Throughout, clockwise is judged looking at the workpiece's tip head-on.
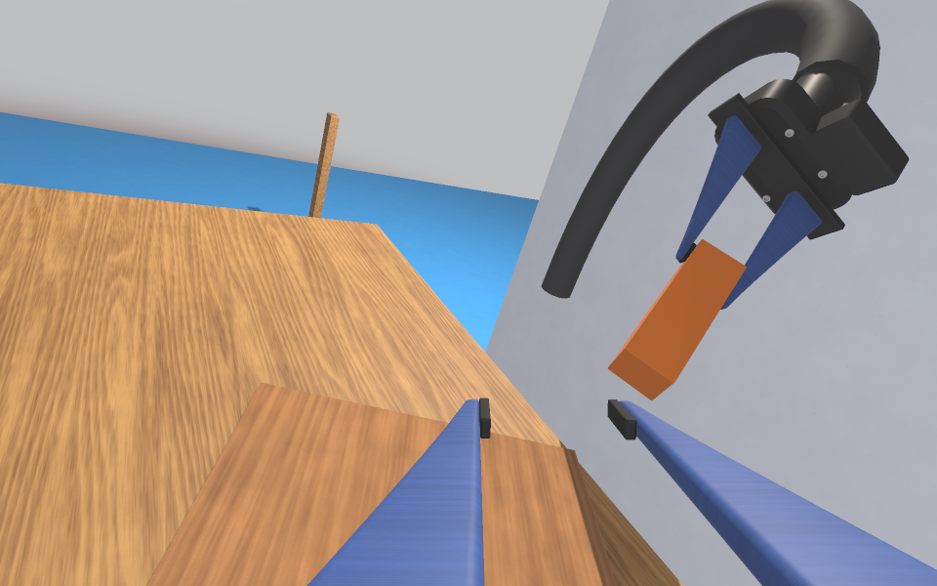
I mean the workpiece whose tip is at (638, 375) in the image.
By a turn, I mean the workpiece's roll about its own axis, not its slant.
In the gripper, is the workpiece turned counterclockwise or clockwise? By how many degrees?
counterclockwise, 23°
